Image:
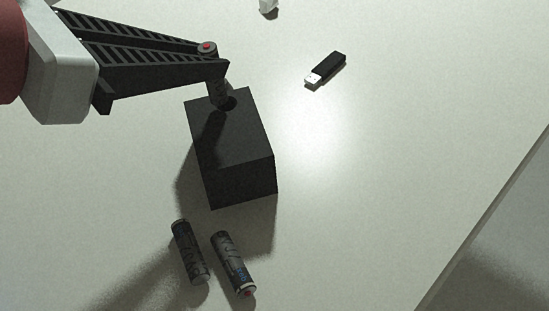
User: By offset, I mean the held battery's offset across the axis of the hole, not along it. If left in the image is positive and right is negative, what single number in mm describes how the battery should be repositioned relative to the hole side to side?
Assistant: -4.6 mm

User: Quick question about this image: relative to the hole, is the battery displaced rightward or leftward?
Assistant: It's displaced leftward.

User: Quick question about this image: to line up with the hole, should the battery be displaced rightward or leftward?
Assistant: It should be displaced rightward.

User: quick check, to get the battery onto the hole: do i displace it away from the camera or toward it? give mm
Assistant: away from the camera, 3.4 mm

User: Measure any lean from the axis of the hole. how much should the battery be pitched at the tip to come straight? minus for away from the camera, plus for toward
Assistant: -3.1°

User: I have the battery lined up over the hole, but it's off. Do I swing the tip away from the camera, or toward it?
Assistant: Away from the camera.

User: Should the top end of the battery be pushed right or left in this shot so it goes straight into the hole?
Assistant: Right.

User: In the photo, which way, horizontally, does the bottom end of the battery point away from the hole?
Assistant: Right
